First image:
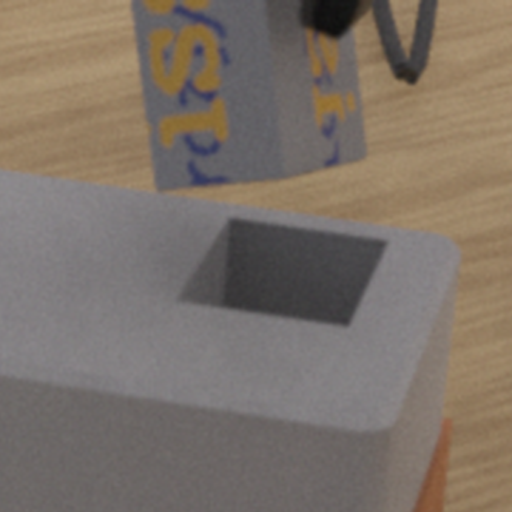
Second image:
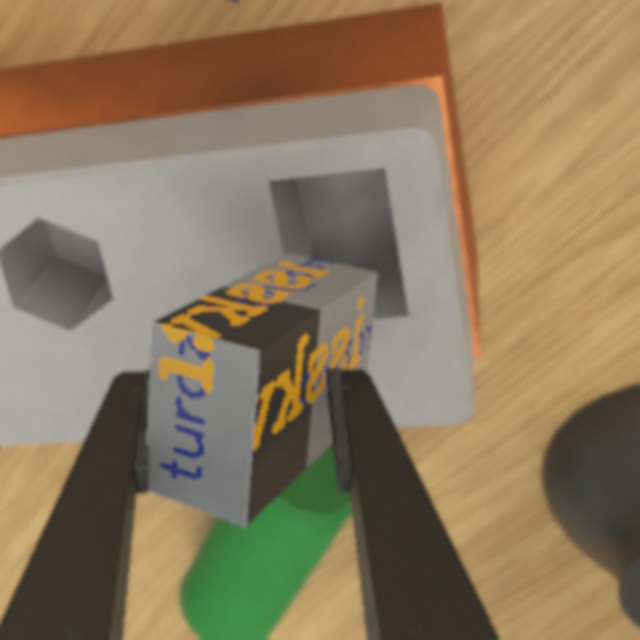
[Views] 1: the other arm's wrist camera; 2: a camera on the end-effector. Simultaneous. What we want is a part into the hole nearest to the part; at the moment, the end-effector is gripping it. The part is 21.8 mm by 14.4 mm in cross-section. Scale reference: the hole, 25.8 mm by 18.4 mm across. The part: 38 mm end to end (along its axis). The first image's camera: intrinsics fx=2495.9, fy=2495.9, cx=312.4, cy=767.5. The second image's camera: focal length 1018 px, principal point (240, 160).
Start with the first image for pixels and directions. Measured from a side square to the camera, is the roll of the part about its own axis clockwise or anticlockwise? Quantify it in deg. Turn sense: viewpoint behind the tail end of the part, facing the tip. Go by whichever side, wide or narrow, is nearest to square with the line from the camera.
clockwise, 24°
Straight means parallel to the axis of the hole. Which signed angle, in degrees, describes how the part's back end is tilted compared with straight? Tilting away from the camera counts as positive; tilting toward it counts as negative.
+17°
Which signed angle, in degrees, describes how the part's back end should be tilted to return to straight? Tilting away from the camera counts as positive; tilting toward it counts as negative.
-17°
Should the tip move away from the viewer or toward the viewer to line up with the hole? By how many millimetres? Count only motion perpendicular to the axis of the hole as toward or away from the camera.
away, 6.8 mm
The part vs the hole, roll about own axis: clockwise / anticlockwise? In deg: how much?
clockwise, 12°
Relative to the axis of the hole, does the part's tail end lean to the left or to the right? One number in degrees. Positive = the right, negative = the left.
-11
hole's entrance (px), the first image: (286, 269)
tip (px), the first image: (264, 175)
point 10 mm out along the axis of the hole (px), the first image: (293, 180)
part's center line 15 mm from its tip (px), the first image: (246, 24)
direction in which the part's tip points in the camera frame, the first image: [0.12, 0.95, 0.28]
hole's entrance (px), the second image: (339, 249)
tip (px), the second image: (325, 331)
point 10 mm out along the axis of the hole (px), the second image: (331, 278)
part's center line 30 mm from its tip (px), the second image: (229, 401)
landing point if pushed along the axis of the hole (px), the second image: (335, 290)
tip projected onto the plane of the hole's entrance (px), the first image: (256, 291)
